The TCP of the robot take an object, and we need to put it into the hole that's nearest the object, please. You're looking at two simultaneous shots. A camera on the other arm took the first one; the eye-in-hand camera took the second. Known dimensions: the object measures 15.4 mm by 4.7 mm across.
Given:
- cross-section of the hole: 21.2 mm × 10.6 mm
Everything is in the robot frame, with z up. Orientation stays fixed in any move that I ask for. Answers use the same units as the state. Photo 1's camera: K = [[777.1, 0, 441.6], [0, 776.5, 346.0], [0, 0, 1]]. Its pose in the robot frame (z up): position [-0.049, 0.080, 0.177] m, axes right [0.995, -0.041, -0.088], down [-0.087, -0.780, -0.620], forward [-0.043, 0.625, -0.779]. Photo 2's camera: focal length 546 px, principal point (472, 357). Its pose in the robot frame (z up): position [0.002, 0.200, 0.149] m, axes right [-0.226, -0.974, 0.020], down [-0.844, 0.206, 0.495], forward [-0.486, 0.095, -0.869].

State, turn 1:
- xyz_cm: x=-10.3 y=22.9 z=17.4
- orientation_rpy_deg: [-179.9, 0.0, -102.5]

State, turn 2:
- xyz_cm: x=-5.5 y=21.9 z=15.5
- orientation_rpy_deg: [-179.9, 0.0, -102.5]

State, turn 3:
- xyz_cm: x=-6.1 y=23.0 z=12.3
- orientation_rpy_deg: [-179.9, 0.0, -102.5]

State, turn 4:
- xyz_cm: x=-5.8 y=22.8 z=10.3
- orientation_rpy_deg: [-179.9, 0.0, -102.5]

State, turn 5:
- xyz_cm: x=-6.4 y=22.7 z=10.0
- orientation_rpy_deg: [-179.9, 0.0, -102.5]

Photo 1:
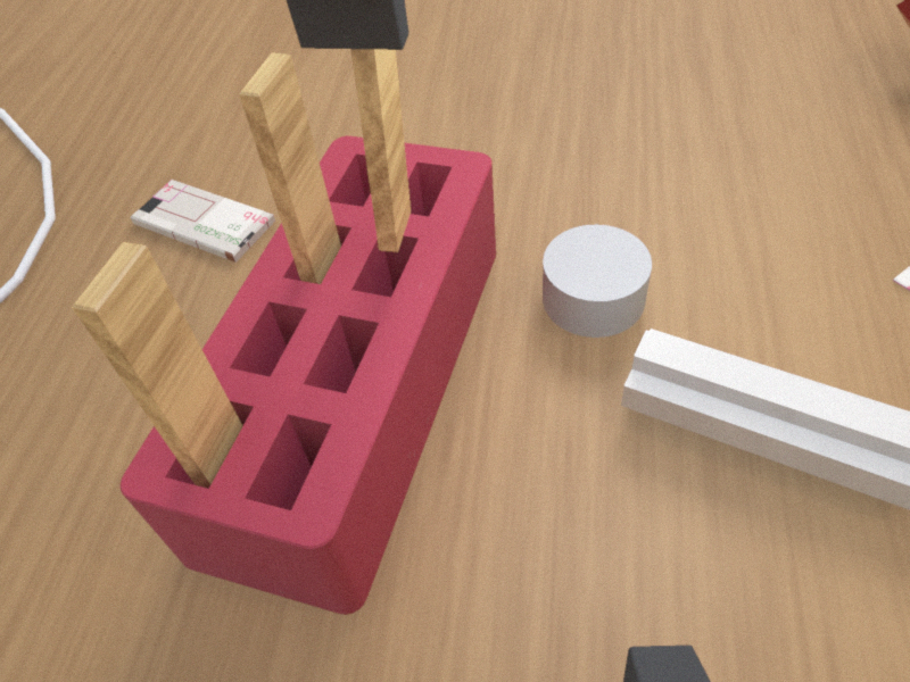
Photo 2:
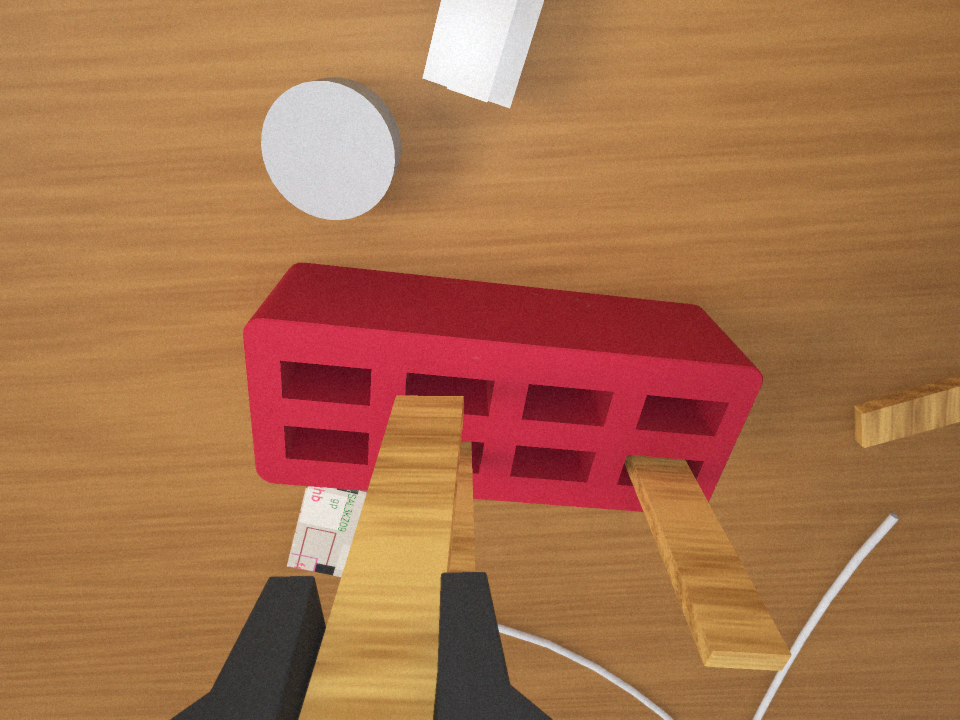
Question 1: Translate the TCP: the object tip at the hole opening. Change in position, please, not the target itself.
x=-0.3 y=-0.3 z=-0.7
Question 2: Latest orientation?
[-179.9, 0.0, -102.5]
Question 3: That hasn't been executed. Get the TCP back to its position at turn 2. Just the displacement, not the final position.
x=0.9 y=-0.8 z=5.5
